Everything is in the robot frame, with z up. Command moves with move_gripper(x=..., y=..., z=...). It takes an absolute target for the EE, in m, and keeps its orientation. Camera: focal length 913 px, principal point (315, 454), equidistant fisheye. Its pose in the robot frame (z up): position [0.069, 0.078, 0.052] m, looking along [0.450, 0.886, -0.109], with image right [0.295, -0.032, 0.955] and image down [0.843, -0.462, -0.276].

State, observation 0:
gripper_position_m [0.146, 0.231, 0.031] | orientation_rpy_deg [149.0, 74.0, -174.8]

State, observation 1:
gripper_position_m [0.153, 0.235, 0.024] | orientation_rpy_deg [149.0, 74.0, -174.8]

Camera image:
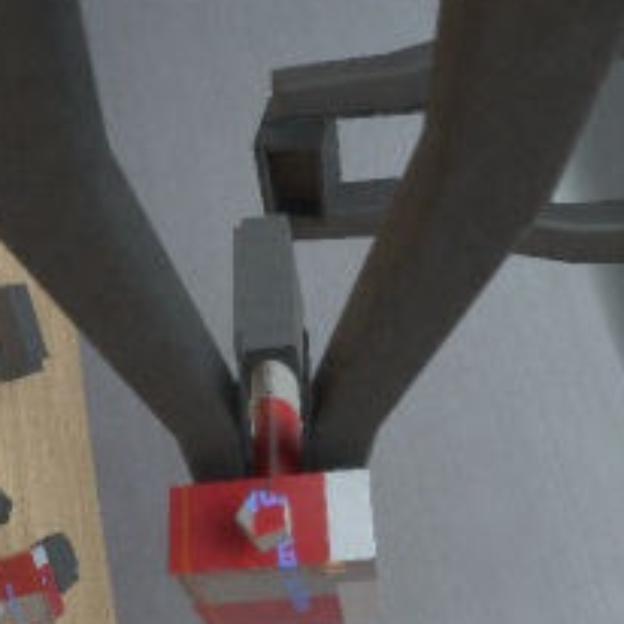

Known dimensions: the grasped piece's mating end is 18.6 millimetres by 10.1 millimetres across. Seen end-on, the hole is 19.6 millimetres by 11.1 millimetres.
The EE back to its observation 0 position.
move_gripper(x=0.146, y=0.231, z=0.031)
